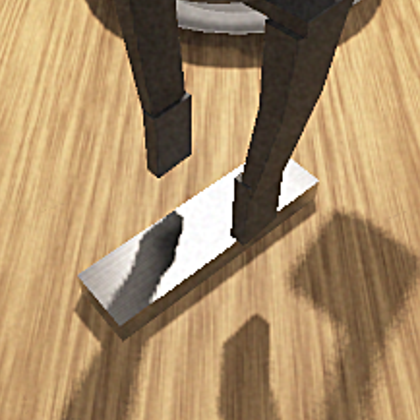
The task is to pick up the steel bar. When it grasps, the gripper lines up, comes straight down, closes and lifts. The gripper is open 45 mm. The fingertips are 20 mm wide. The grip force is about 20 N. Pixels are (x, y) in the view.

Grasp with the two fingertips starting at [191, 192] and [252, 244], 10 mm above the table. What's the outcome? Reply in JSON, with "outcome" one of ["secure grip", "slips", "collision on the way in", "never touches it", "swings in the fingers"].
{"outcome": "secure grip"}
